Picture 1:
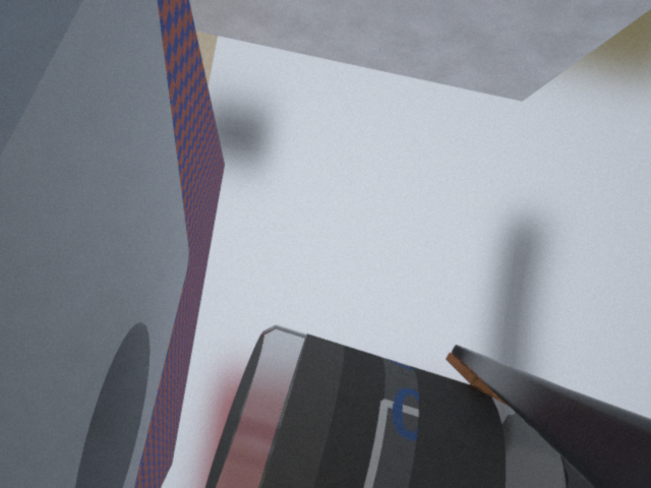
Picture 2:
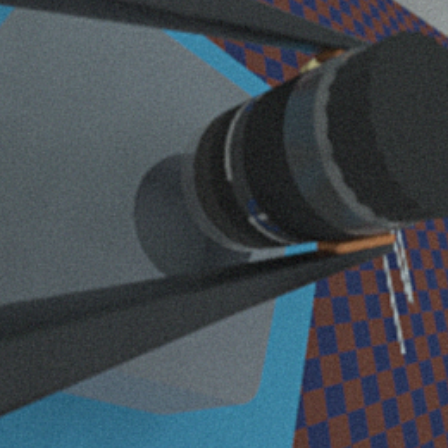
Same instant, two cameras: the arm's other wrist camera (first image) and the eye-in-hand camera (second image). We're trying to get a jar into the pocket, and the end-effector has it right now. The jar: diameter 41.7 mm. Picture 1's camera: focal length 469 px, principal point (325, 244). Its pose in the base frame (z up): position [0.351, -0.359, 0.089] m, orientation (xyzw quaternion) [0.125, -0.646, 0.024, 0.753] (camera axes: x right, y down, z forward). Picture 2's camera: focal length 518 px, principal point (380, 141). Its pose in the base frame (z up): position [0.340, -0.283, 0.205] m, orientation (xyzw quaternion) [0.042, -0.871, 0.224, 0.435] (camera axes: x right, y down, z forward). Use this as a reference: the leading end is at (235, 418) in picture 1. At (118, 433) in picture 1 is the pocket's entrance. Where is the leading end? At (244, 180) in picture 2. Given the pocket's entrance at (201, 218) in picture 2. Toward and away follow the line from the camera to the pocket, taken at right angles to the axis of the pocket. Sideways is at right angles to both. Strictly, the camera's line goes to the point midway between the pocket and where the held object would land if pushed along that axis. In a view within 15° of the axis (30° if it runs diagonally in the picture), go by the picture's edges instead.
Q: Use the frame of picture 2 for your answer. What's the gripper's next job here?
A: Tilt the jar's back end 5° toward the top of the picture and 10° to the far side, pivoting on its leading end. Move the jar 5 mm toward the bottom of the picture and 2 mm to the near side. Then push it straight in.
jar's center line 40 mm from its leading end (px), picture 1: (419, 476)
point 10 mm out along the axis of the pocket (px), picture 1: (169, 438)
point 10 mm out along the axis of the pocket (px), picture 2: (220, 209)
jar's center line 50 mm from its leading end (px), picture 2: (361, 144)
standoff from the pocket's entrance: 22 mm
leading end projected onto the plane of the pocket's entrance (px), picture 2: (200, 202)
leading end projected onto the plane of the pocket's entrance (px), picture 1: (123, 406)
